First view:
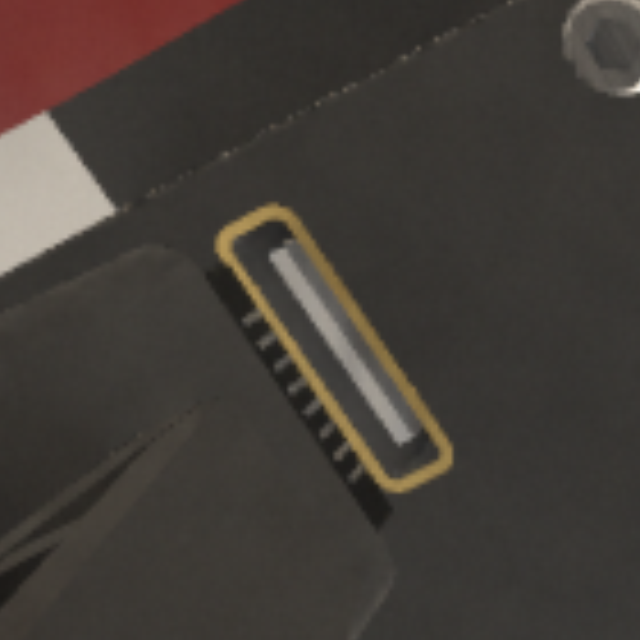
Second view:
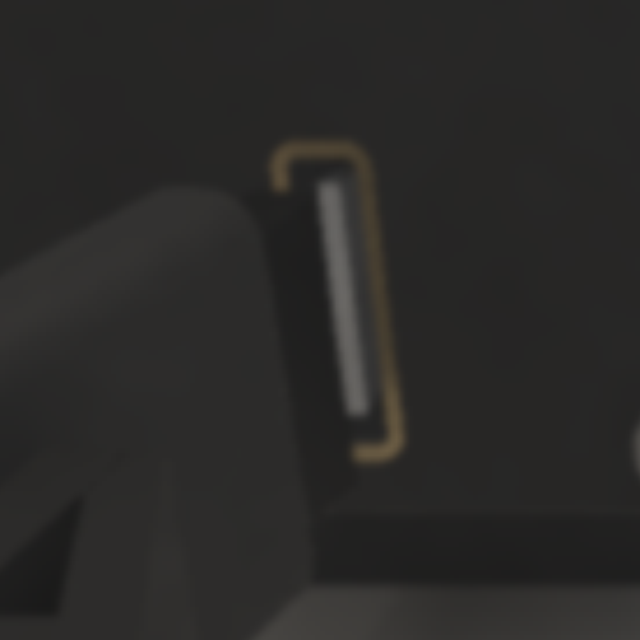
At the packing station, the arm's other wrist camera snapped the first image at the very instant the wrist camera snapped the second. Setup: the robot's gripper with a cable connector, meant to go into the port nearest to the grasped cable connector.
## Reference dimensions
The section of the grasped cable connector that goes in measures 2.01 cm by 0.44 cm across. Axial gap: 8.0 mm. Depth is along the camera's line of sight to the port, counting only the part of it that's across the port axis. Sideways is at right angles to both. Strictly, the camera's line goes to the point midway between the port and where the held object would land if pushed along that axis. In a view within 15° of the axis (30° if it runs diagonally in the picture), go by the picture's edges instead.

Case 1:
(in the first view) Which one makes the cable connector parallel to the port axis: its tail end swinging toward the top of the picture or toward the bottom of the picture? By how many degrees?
0°
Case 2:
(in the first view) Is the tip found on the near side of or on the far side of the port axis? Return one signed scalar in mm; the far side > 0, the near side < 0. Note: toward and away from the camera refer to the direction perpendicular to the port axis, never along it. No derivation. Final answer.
1
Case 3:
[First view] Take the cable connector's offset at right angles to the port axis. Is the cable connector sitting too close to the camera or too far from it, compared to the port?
Too far
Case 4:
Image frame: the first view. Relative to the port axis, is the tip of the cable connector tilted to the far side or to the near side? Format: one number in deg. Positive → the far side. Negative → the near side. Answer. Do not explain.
11
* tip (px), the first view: [285, 403]
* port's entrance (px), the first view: [337, 352]
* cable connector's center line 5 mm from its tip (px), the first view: [262, 423]
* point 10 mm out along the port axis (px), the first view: [277, 404]
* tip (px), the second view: [308, 341]
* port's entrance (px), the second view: [339, 305]
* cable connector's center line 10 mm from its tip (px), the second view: [220, 407]
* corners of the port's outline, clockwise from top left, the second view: [284, 156], [356, 156], [391, 447], [323, 447]
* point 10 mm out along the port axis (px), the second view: [286, 359]
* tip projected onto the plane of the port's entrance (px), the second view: [349, 299]
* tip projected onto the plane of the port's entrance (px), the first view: [332, 361]
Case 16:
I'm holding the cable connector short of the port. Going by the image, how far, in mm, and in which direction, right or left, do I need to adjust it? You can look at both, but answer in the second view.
1 mm, left
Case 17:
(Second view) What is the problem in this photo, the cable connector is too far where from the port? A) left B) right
B
